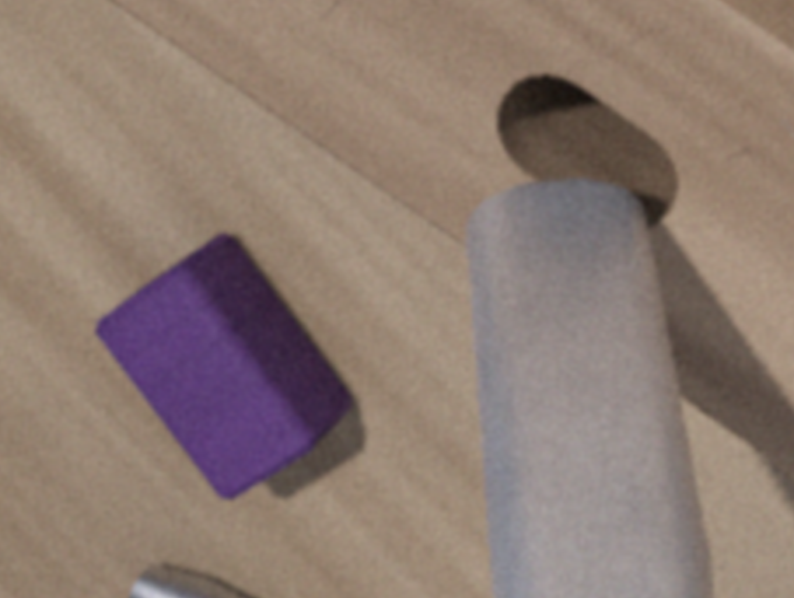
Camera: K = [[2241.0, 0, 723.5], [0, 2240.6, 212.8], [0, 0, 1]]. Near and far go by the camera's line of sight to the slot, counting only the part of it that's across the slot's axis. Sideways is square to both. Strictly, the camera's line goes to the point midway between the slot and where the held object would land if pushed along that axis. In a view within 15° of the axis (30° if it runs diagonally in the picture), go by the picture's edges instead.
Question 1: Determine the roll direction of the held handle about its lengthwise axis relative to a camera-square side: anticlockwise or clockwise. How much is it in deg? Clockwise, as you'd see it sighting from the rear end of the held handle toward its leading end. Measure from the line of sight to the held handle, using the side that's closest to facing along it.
clockwise, 3°
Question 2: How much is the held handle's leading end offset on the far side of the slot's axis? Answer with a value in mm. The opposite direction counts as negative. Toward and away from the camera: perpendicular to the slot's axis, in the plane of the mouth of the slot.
+5.2
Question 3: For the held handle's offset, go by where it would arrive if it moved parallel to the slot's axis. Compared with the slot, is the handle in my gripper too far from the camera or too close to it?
It's too far from the camera.
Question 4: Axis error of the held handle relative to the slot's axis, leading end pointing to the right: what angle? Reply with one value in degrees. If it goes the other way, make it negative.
-24
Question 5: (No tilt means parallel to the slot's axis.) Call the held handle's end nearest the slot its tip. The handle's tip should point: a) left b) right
b
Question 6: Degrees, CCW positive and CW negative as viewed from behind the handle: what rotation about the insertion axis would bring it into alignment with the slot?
-31°
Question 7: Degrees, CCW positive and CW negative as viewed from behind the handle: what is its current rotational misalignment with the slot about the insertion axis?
31°
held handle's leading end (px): [553, 204]
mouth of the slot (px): [586, 154]
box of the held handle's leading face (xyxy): [500, 178, 605, 229]
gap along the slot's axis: 2.2 mm
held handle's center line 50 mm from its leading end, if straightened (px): [316, 486]
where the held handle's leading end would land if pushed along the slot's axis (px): [561, 194]
